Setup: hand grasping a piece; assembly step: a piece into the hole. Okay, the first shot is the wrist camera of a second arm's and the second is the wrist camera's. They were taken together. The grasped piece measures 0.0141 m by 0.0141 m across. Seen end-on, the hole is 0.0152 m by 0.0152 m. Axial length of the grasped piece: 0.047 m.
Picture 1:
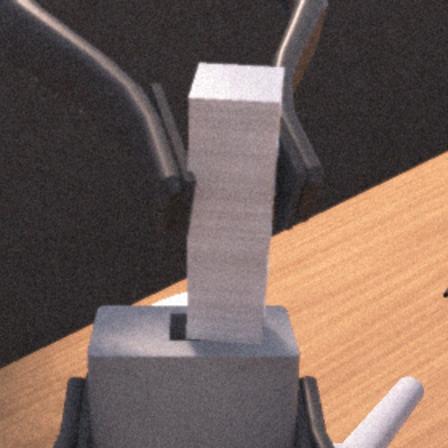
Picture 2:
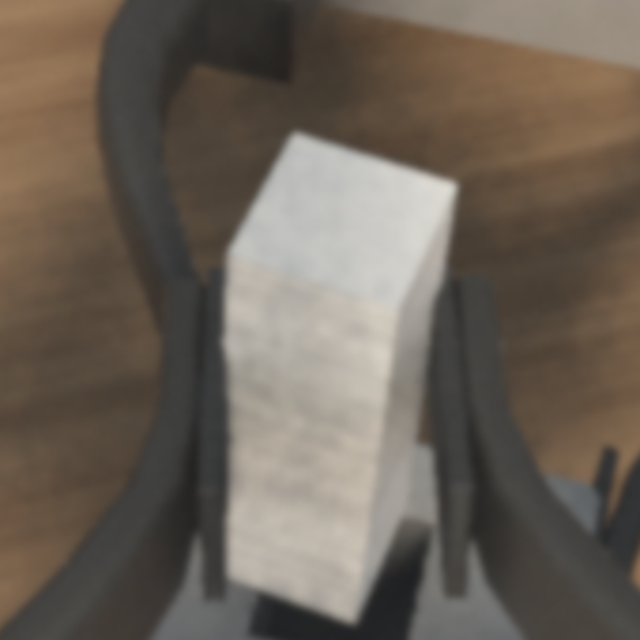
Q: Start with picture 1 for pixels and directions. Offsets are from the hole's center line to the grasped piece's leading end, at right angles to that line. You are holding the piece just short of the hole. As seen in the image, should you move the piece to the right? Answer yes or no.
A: No
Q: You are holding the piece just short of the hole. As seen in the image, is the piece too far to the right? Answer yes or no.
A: Yes
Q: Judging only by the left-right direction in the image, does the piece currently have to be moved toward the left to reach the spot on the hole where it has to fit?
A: Yes
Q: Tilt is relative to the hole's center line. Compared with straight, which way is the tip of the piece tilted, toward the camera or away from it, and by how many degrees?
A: Away from the camera, 15.7°
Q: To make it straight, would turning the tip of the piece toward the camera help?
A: Yes
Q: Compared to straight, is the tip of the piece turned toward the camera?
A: No
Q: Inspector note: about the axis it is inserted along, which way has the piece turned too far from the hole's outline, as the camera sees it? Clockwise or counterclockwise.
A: clockwise
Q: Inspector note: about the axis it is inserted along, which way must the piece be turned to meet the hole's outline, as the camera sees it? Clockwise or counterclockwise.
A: counterclockwise
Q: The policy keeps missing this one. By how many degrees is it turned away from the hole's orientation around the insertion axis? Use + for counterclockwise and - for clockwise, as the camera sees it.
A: -7.6°
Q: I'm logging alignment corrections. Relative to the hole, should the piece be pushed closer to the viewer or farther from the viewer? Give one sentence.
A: It should be pushed farther from the viewer.
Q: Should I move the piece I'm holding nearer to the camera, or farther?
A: I should move it farther.
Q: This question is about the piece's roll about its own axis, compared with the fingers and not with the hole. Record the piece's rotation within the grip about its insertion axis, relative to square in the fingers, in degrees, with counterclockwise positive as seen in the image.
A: -21.7°
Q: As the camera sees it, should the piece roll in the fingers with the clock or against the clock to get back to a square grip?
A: against the clock
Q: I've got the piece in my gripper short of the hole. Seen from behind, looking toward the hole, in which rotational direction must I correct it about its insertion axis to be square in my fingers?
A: Counter-clockwise
